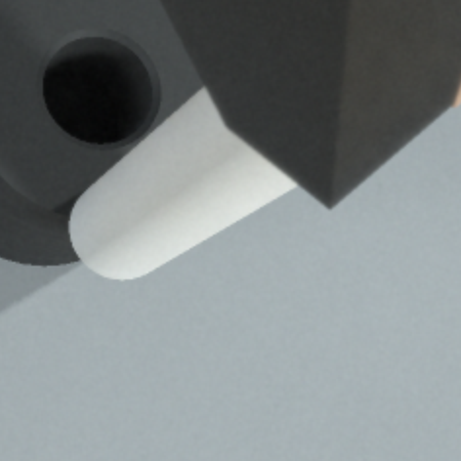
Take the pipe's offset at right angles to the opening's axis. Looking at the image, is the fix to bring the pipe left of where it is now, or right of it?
The fix is to bring it left.
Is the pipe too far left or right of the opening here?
right
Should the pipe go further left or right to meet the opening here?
left
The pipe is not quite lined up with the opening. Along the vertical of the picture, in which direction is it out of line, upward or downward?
Downward
